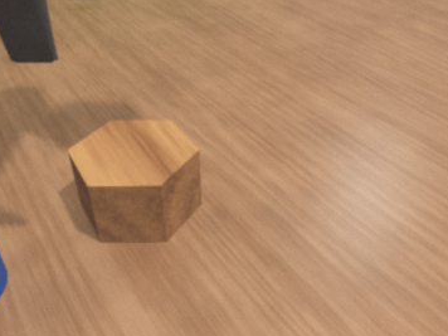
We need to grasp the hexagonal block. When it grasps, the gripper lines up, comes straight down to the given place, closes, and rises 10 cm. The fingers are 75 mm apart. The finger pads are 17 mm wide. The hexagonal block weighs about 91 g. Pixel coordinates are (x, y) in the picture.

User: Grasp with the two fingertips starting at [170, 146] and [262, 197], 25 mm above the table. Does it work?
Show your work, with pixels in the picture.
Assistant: Way in: a finger hits the hexagonal block at [157, 130].
Answer: No.
